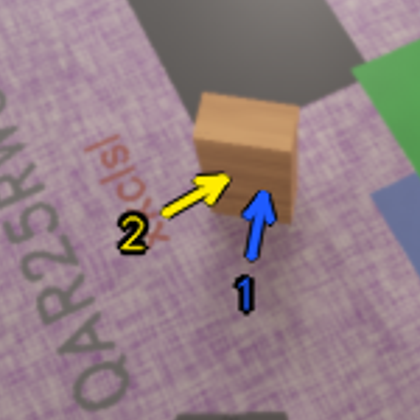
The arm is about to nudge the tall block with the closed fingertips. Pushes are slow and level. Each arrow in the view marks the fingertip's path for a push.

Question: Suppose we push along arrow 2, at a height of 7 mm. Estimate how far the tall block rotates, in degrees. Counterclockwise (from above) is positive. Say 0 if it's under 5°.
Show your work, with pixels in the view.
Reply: The push goes from (166, 212) to (223, 179).
In the view, it goes mostly right.
The center of mass is at (250, 164). Projected to the push's height, it's at (254, 192).
The push's line passes above the center of mass.
Pushing right, above the center of mass, turns it clockwise.
Answer: -18
